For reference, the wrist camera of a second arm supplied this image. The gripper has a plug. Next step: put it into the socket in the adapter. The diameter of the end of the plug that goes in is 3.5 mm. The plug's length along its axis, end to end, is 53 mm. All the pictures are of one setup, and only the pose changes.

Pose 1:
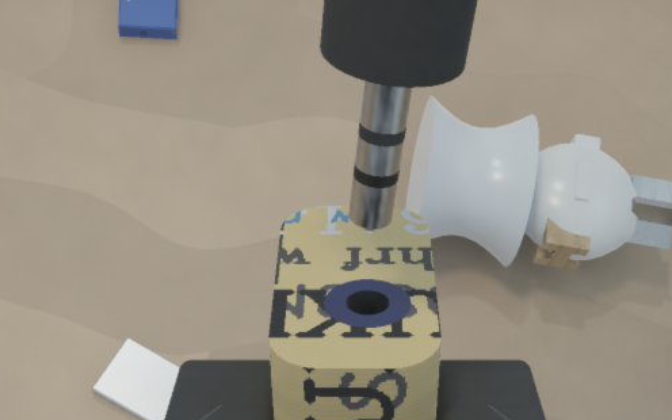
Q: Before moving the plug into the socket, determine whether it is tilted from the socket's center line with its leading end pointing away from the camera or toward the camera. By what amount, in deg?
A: Away, 3 degrees

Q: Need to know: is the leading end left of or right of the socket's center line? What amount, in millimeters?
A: 0 mm

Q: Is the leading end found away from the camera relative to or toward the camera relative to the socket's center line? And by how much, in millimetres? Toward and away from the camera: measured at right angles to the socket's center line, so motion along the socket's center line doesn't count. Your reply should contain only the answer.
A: Toward, 2 mm
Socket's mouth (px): (367, 302)

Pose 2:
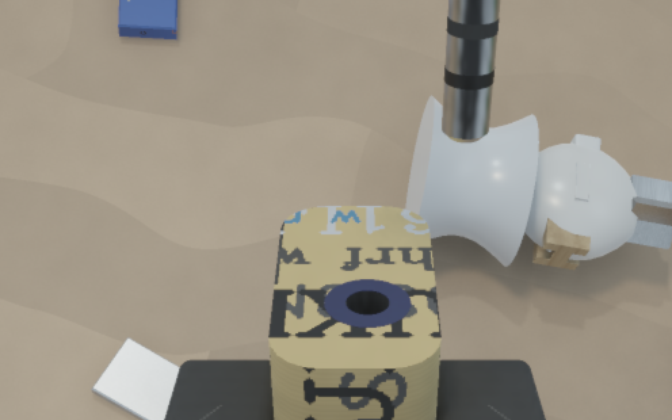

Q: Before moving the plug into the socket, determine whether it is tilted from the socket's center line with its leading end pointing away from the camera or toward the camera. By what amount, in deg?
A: 0 degrees

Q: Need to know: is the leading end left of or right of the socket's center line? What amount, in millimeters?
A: Right, 7 mm

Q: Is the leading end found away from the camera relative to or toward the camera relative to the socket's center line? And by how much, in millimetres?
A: Toward, 3 mm
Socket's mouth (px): (367, 302)

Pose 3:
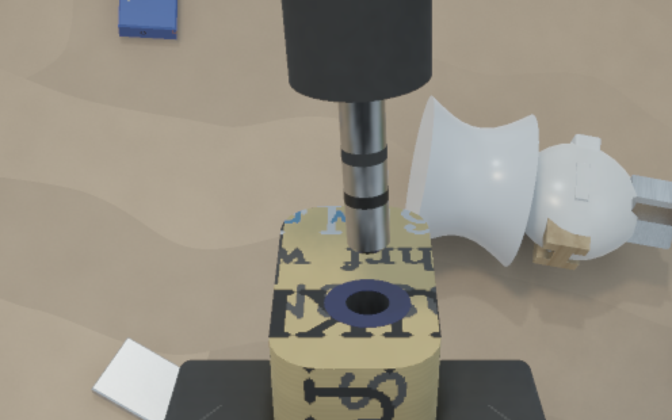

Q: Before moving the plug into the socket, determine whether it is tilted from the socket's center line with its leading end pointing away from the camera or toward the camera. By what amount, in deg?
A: Toward, 2 degrees

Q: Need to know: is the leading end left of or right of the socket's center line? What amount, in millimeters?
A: 0 mm

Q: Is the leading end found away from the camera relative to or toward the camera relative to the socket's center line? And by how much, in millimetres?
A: Toward, 3 mm
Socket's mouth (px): (367, 302)

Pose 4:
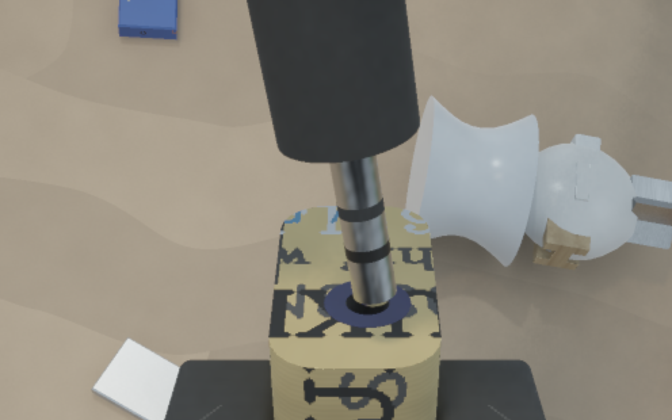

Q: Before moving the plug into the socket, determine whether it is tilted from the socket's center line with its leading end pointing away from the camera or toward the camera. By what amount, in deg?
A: Toward, 2 degrees

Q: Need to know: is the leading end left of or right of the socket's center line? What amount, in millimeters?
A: Right, 1 mm

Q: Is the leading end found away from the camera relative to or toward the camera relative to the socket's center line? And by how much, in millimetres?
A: Toward, 6 mm
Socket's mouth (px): (367, 302)

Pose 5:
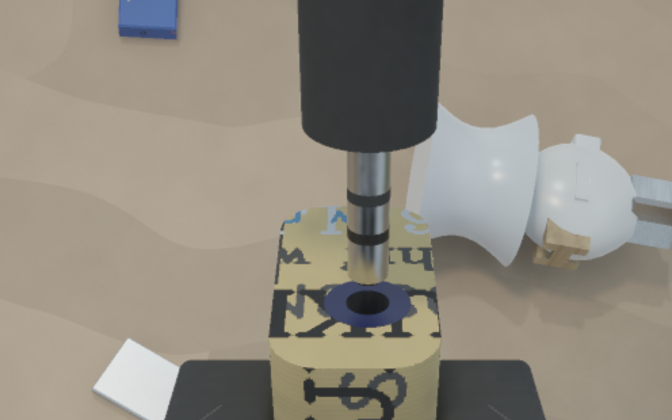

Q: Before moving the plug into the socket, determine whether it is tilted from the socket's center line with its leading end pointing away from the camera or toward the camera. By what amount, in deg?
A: 0 degrees

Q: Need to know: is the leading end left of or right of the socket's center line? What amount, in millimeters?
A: 0 mm

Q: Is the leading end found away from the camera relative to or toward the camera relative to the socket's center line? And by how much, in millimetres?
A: 0 mm
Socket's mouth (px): (367, 302)

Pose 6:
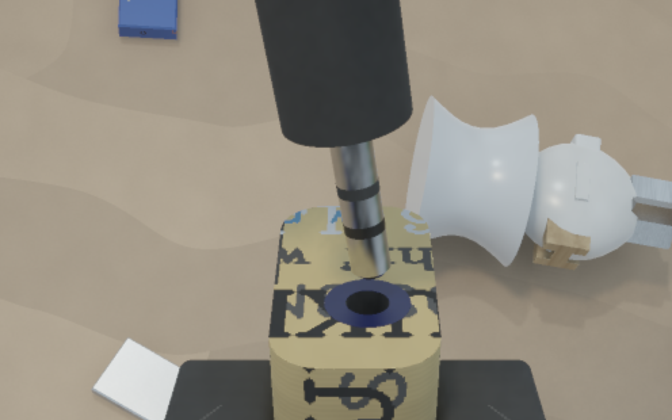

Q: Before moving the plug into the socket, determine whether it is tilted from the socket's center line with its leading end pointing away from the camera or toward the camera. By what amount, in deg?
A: Toward, 1 degree

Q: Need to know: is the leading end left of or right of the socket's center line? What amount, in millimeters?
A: 0 mm

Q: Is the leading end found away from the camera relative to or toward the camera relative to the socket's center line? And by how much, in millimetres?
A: Away, 1 mm
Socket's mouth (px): (367, 302)

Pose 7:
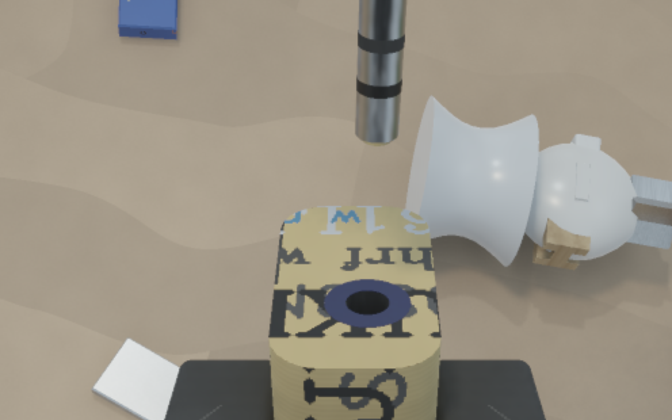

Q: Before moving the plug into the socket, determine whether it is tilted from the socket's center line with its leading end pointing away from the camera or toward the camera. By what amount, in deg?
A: Away, 2 degrees

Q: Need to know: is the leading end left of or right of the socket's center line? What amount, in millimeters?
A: Right, 1 mm

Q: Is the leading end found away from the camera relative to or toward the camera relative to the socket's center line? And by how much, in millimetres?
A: Away, 2 mm
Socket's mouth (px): (367, 302)

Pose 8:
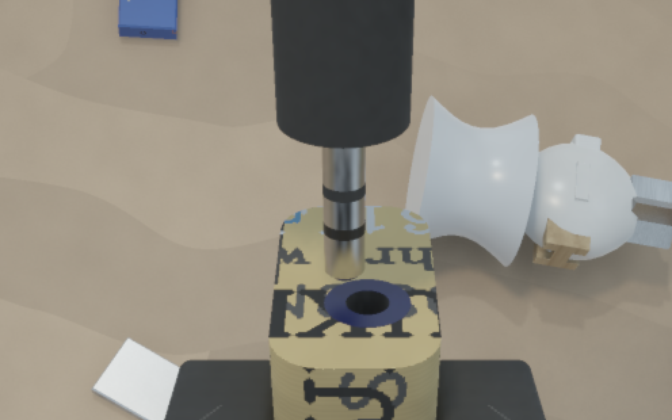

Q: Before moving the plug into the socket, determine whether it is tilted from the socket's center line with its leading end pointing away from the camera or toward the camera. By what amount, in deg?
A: 0 degrees

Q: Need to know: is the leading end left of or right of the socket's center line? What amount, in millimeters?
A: Left, 2 mm

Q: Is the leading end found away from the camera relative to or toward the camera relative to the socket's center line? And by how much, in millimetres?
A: Away, 1 mm
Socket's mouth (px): (367, 302)
